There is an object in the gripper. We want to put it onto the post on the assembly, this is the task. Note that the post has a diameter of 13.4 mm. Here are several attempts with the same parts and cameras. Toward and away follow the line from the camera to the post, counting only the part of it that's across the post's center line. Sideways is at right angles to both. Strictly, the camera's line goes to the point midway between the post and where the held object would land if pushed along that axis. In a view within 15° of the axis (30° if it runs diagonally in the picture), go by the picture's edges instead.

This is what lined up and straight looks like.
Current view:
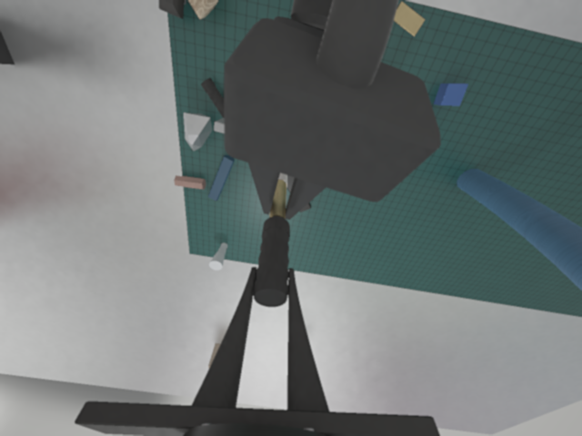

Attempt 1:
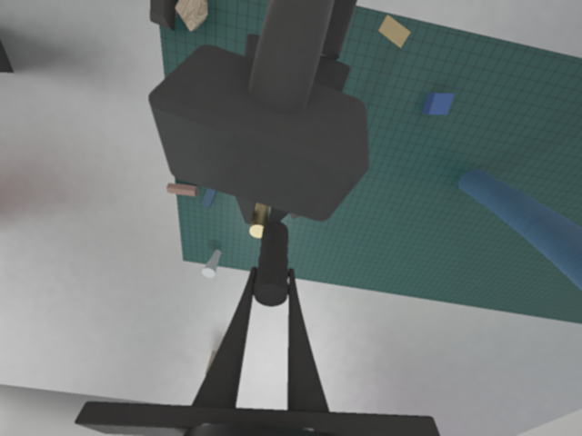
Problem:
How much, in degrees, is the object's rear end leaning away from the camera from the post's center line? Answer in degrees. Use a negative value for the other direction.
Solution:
-6
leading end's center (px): (275, 231)

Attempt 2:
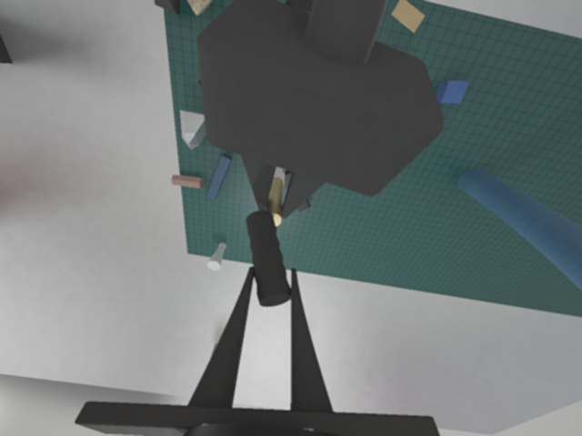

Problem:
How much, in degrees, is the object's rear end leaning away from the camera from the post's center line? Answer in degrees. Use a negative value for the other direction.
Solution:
9
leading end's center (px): (259, 219)

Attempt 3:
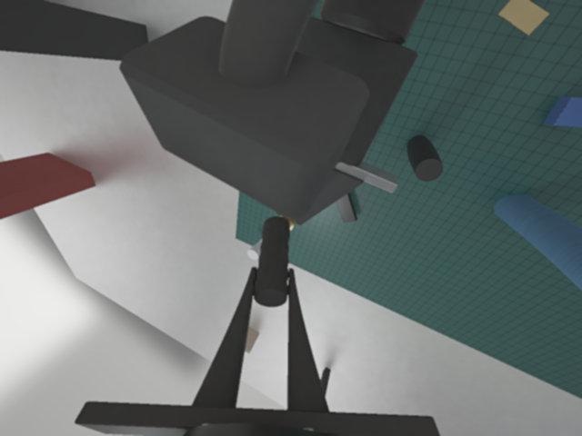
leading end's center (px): (276, 226)
